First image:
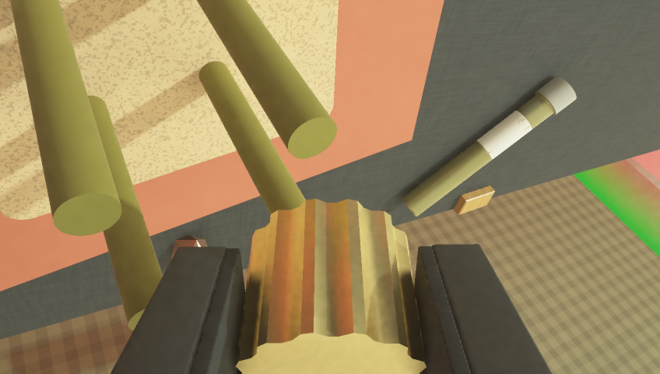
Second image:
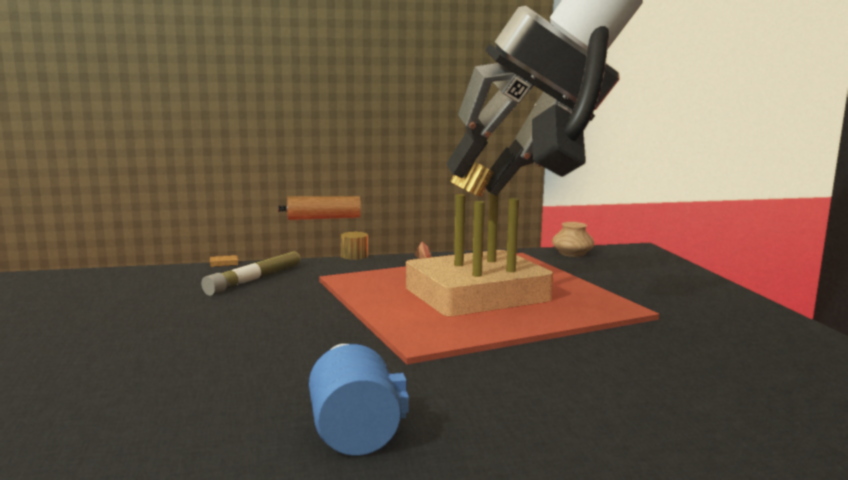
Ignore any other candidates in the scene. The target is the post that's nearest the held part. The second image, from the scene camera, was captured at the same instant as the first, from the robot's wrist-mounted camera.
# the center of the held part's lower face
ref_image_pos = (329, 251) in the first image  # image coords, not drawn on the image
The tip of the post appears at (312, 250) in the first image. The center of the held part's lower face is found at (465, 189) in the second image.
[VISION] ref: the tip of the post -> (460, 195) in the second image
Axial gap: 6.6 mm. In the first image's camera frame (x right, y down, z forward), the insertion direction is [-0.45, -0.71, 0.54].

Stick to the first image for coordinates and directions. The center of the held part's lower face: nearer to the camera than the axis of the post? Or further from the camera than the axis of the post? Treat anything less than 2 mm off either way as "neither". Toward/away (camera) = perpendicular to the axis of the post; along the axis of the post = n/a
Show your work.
The first image: leading end at (329, 251), post at (312, 250)
The second image: leading end at (465, 189), post at (460, 195)
Let g be the gap along the axis, d the offset away from the first image's camera, and s the offset to the right in the first image
s ≈ 2.7 mm
In the first image it looks 1.6 mm out along the axis: 0.89 g + 0.46 d - 0.01 s = 1.6
In the second image it looks 4.3 mm across the axis (right is positive): -0.69 d - 0.72 s = 4.3
Solving: g = 6.5 mm, d = -9.0 mm
So: nearer
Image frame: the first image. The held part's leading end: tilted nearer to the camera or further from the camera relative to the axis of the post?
further
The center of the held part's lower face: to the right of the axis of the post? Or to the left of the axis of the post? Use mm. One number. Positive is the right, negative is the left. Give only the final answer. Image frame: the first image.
2.7
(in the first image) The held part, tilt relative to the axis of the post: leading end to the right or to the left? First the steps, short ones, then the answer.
Leading end at (329, 251)
20 mm back along its center line: (330, 359)
If it were straight, that would be at (387, 351)
The difference has a component of 52.8 px to the left
At about 6.59 px/mm, that's 52.8 / 6.59 = 8.0 mm
Its tail end leans asin(8.0 / 20) = 24° that way, so its leading end points to the right
So: right
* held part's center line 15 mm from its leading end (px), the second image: (474, 172)
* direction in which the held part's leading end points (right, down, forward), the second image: [-0.46, 0.88, 0.13]
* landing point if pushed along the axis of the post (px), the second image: (465, 197)
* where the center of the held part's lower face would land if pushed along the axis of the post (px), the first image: (313, 223)
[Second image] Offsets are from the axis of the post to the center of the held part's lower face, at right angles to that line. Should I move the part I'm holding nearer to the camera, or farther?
I should move it farther.
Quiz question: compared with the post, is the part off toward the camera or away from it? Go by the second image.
Toward it
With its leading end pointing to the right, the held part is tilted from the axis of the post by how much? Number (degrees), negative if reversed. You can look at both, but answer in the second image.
-26
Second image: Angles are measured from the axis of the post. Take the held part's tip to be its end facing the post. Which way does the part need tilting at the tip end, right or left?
Right
